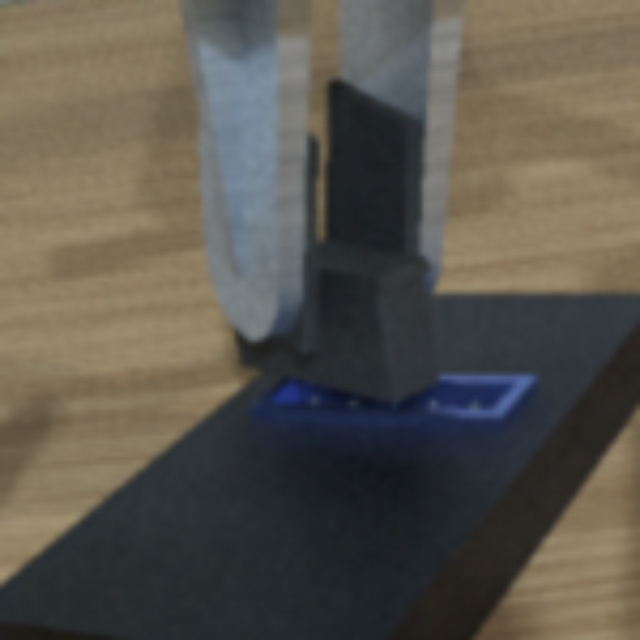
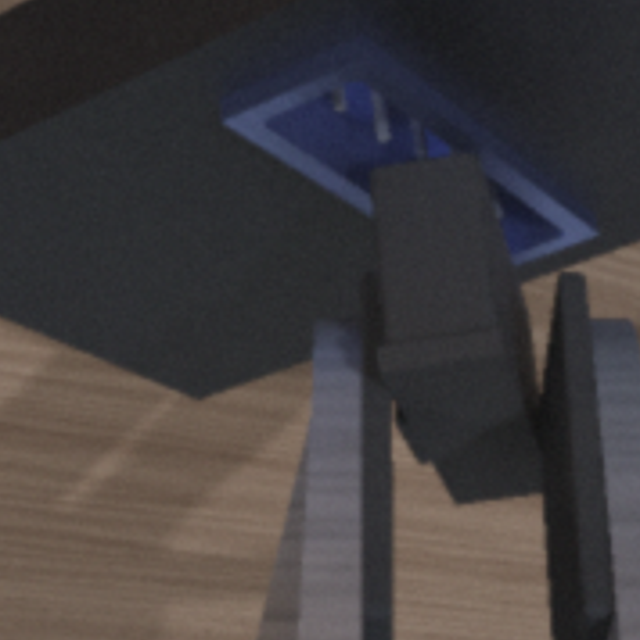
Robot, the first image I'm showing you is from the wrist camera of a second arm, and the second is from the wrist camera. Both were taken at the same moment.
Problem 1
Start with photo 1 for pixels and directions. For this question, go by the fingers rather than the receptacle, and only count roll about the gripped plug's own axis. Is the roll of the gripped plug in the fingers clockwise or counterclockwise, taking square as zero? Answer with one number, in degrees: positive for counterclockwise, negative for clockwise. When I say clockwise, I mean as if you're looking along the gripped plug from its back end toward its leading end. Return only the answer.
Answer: 12
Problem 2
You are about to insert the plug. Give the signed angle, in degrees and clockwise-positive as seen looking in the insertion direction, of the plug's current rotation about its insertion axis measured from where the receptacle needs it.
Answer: +21°
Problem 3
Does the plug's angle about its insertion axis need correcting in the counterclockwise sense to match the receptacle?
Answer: Yes.
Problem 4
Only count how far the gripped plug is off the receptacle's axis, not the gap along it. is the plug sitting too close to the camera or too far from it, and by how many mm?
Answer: too far from the camera, 7.3 mm
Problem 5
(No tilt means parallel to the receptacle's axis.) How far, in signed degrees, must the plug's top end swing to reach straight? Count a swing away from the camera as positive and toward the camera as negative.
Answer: -2°
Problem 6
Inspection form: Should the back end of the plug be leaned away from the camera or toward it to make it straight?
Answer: The back end should be leaned 2° toward the camera.
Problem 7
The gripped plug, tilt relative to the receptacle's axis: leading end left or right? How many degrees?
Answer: left, 1°
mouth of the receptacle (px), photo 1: [390, 392]
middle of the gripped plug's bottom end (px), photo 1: [335, 374]
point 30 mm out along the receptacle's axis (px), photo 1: [351, 175]
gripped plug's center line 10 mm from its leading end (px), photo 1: [323, 305]
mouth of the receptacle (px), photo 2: [426, 183]
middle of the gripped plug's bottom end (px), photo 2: [455, 246]
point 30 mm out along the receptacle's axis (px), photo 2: [476, 544]
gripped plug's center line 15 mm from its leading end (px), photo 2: [474, 413]
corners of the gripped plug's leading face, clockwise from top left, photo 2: [366, 166], [476, 148], [530, 312], [439, 326]
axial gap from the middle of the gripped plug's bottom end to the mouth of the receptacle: 0.0011 m
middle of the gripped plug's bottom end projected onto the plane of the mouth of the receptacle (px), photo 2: [454, 235]
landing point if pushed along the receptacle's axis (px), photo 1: [337, 382]
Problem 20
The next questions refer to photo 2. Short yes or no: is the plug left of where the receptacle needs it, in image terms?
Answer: No
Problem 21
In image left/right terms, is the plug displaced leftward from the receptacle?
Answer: No
